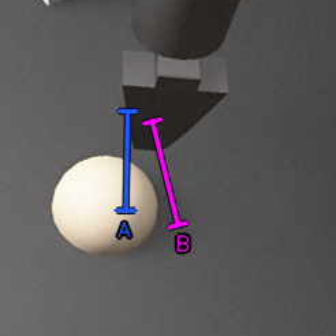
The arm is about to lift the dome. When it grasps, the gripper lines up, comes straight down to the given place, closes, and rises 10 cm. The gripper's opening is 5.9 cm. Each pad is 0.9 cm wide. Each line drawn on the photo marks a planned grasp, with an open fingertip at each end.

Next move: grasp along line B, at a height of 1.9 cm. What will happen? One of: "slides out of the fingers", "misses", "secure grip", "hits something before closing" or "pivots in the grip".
misses
